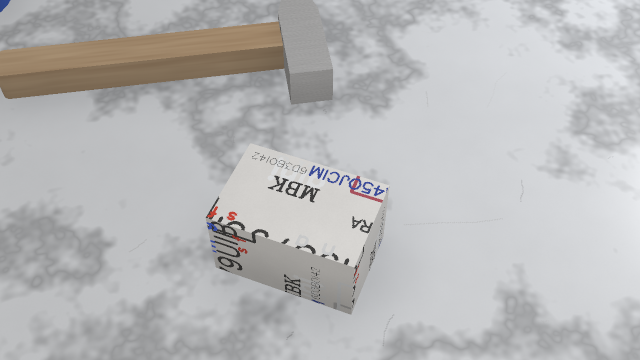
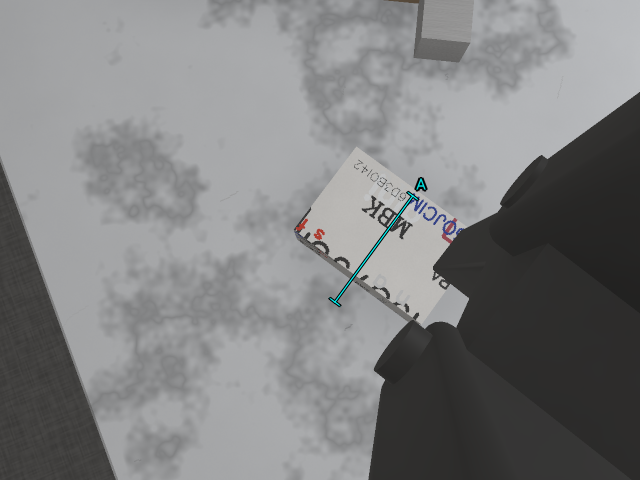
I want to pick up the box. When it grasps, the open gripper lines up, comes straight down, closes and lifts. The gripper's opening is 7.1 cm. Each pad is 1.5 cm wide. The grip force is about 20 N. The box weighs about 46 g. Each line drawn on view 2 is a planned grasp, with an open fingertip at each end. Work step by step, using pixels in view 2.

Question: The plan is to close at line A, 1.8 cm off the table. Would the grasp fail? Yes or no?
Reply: Open fingertips: (334, 302) and (412, 195)
Way in: clear.
The fingers overlap it by 2.8 cm from their tips.
Width at the pads: 5.1 cm
Once gripped, the pads press on it head-on.
Weight: about 46 g
Center of mass: (383, 239), 0.2 cm horizontally from the middle of where it's gripped
The pads can hold that.
Answer: No
